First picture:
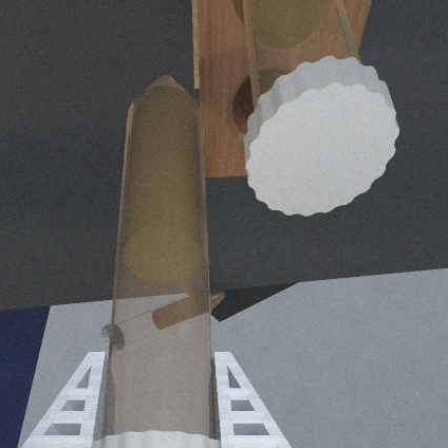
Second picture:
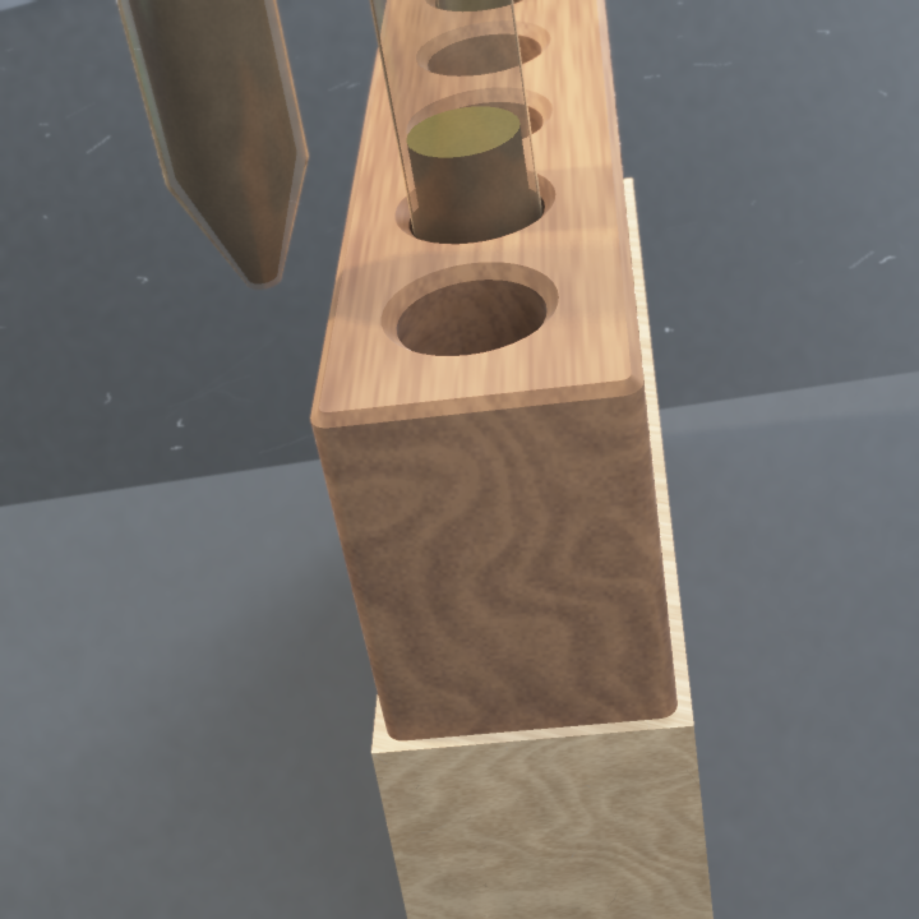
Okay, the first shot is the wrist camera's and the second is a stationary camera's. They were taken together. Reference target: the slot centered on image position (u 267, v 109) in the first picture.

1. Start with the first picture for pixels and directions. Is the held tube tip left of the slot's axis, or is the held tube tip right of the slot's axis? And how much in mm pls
Left, 31.4 mm

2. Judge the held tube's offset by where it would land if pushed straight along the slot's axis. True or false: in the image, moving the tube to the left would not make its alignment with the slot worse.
False

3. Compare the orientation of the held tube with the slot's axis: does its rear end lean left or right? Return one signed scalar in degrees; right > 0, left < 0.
0.6

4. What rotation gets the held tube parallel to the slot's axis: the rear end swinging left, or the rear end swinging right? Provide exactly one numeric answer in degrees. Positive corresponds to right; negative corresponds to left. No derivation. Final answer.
-0.6

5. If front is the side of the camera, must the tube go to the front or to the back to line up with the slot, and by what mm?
To the back, 13.5 mm.

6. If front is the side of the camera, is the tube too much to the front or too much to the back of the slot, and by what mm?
Too much to the front, 13.5 mm.
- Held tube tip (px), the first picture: [165, 84]
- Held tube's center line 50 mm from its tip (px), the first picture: [163, 202]
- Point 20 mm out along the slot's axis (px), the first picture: [272, 150]
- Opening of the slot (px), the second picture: [469, 307]
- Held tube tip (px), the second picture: [264, 280]
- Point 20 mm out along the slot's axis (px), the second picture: [448, 186]
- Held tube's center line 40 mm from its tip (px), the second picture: [205, 37]
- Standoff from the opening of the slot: 2.4 mm
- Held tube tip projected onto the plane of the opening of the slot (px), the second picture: [267, 293]
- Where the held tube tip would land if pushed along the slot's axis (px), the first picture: [165, 79]

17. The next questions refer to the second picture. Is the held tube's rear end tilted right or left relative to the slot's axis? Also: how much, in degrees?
Right, 0.6°
